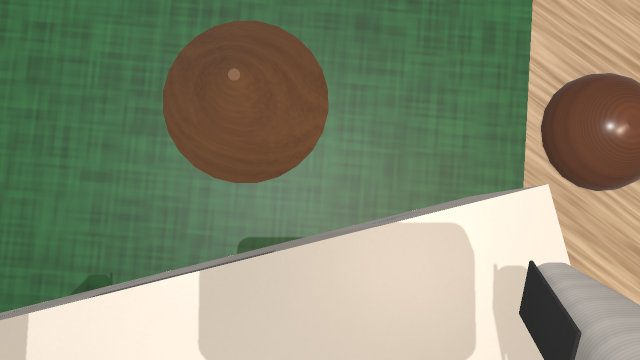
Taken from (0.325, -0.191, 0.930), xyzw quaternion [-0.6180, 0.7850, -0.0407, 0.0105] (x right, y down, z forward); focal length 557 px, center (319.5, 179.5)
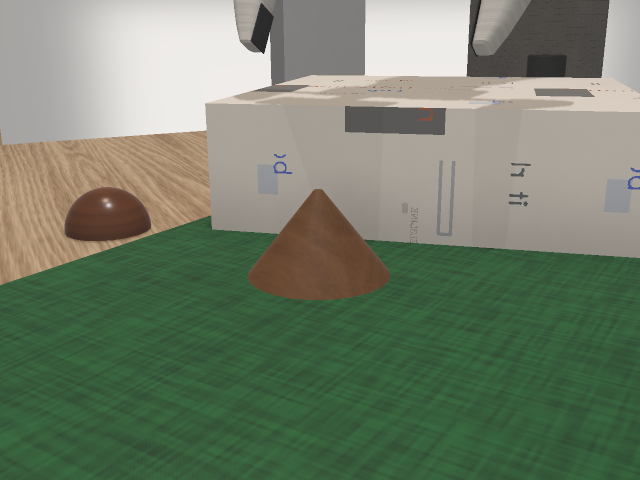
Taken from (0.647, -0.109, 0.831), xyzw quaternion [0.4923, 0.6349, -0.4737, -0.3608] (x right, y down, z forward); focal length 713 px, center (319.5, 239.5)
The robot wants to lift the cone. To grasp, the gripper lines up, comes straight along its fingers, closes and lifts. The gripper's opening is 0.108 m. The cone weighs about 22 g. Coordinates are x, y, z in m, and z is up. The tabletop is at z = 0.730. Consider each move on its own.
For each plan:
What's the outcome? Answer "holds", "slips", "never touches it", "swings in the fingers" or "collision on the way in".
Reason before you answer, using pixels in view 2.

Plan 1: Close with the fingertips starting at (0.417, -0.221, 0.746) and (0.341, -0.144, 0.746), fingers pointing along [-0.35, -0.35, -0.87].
Open fingertips: (187, 263) and (419, 222)
Their height above the table: 0.016 m
Way in: clear.
The fingers overlap it by 0.014 m from their tips.
They meet a corner or a slope.
That's too steep for friction to hold.
Answer: slips

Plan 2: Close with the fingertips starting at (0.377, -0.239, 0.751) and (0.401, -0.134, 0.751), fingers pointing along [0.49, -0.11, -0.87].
Open fingertips: (187, 220) and (428, 254)
Their height above the table: 0.021 m
Way in: clear.
The fingers overlap it by 0.021 m from their tips.
They meet a corner or a slope.
That's too steep for friction to hold.
Answer: slips
